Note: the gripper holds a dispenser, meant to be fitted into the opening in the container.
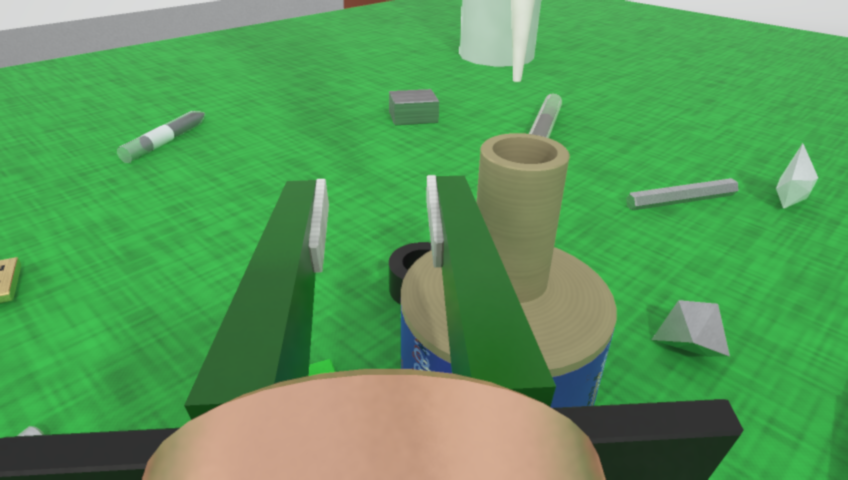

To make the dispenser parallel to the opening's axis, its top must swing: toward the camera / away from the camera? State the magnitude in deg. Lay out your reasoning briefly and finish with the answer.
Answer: If it were straight, the dispenser would be seen about 73° from end-on
It's seen about 76° from end-on
Its top leans 76 - 73 = 3° away from the camera, so its tip points toward the camera
Final answer: Toward, 3°
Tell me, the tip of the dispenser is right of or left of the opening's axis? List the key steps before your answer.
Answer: Tip at (517, 80), opening at (524, 150)
Gap along the axis ≈ 16.5 mm
Pushed straight in, it lands at (510, 141)
Its miss has a component of 15.4 px left
Scale that way ≈ 3.83 px/mm
Offset = 15.4 / 3.83 = 4.0 mm
Final answer: Left
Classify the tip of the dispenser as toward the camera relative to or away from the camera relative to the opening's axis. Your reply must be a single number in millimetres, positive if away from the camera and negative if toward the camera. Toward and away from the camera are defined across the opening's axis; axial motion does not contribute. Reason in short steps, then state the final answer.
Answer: Tip at (517, 80), opening at (524, 150)
Gap along the axis ≈ 16.5 mm
Pushed straight in, it lands at (510, 141)
Its miss has a component of 6.9 px away from the camera
Scale that way ≈ 1.52 px/mm
Offset = 6.9 / 1.52 = 4.5 mm
Final answer: 4.5
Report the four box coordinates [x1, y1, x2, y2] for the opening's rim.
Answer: [492, 137, 557, 164]
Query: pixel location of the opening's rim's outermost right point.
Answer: (557, 153)
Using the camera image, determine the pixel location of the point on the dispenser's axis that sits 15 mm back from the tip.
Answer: (521, 17)
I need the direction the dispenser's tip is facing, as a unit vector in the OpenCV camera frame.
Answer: [0.01, 0.87, 0.50]
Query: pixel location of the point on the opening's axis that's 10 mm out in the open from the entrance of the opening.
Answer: (529, 113)
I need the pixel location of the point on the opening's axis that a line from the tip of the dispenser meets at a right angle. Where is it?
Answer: (532, 87)
